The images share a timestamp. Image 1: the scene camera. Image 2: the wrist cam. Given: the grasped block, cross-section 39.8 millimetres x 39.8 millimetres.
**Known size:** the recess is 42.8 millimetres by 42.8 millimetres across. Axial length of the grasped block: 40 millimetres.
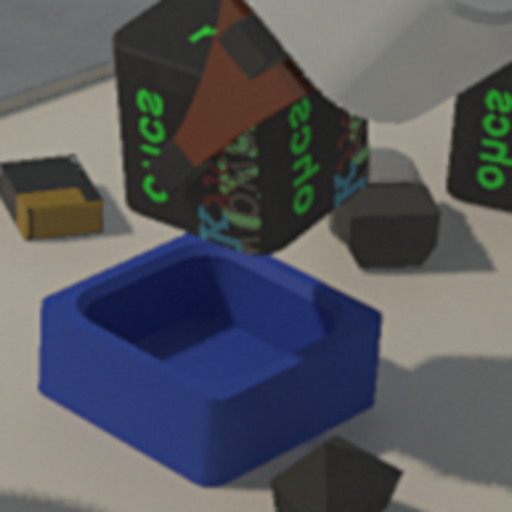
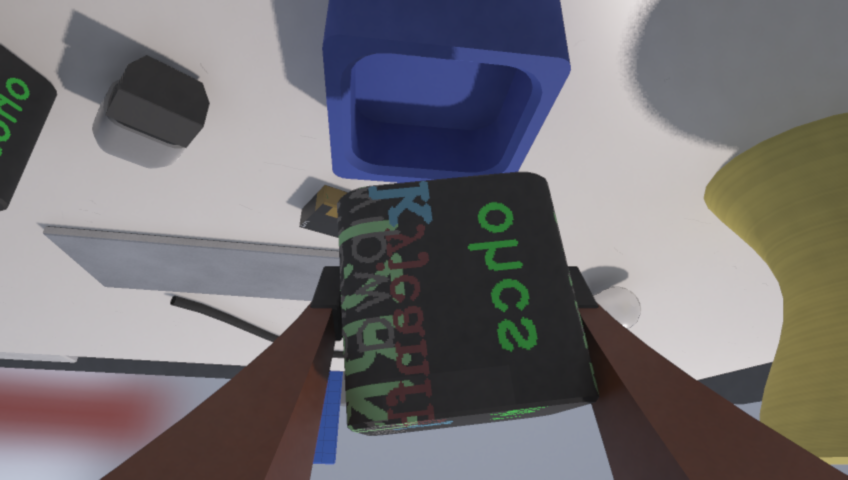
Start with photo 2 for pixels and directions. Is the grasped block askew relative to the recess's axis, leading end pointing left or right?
Left

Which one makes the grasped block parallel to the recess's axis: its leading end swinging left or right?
Right

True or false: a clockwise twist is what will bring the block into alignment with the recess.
True

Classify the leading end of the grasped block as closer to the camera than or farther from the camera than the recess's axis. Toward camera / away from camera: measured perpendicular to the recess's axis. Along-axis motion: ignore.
Closer

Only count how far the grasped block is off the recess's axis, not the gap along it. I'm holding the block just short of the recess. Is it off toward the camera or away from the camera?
It's off toward the camera.

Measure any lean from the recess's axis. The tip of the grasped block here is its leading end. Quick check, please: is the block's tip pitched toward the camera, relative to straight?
Yes

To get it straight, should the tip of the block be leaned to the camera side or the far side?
Lean it 3° to the far side.
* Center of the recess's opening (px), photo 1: (211, 309)
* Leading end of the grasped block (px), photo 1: (247, 191)
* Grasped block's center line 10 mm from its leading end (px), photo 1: (245, 149)
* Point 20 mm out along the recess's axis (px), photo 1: (217, 226)
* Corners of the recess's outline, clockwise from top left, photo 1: (69, 303), (208, 239), (354, 314), (214, 383)
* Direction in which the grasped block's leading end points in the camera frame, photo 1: [0.10, 0.83, 0.56]
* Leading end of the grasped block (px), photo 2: (440, 224)
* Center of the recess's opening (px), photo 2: (434, 128)
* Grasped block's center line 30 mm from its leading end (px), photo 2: (459, 367)
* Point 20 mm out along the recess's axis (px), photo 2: (434, 196)
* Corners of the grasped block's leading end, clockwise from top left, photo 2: (335, 188), (550, 168), (514, 249), (360, 265)
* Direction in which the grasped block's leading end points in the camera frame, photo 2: [-0.11, -0.91, 0.39]
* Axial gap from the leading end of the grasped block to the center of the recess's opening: 31.8 mm
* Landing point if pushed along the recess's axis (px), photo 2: (440, 107)
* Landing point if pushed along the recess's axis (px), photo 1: (238, 324)
